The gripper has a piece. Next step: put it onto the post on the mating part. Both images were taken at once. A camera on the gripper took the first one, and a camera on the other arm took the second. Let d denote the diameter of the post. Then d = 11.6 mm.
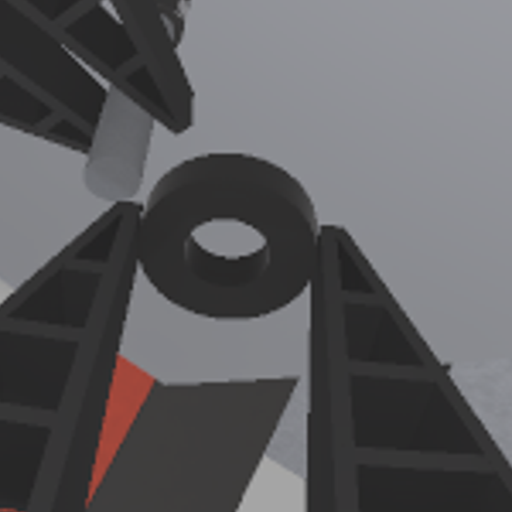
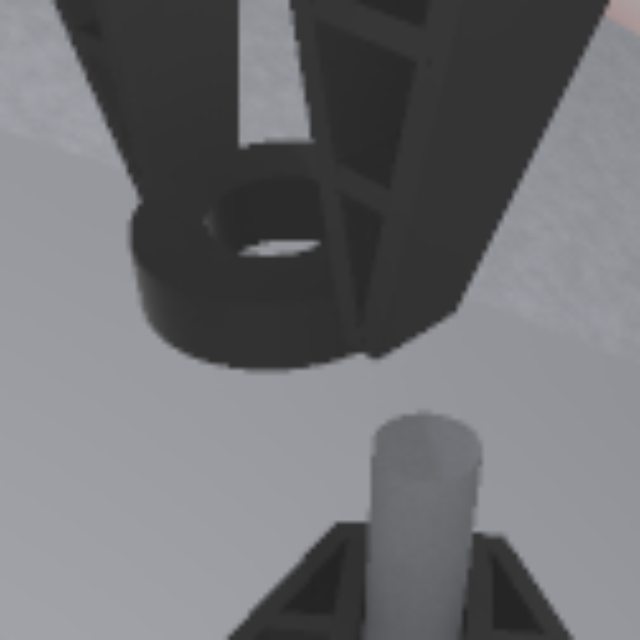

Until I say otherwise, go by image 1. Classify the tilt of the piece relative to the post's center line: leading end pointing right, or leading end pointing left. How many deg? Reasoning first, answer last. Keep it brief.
Leading end at (230, 225)
10 mm back along its center line: (226, 259)
If it were straight, that would be at (226, 264)
The difference has a component of 2.0 px left
At about 5.59 px/mm, that's 2.0 / 5.59 = 0.4 mm
Its tail end leans asin(0.4 / 10) = 2° that way, so its leading end points right
So: 2 deg right

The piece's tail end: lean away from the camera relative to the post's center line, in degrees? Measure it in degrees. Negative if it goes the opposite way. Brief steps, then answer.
If it were straight, the piece would be seen about 44° from end-on
It's seen about 37° from end-on
Its tail end leans 44 - 37 = 7° toward the camera, so its leading end points away from the camera
So: -7

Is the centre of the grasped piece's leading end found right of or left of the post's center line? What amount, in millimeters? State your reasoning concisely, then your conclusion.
Leading end at (230, 225), post at (111, 180)
Gap along the axis ≈ 9.1 mm
Pushed straight on, it lands at (232, 192)
Its miss has a component of 121.7 px right
Scale that way ≈ 5.1 px/mm
Offset = 121.7 / 5.1 = 23.9 mm
So: 23.9 mm right
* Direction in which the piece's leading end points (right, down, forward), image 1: [0.06, -0.58, 0.81]
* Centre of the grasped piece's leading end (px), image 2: (284, 278)
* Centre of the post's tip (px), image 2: (427, 446)
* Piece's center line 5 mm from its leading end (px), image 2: (280, 241)
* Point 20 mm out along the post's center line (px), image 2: (442, 278)
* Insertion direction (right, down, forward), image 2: [-0.06, 0.77, 0.63]
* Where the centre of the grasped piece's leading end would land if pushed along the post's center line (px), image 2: (284, 347)

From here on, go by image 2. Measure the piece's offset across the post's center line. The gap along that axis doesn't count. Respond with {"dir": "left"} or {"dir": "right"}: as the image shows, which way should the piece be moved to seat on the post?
{"dir": "right"}
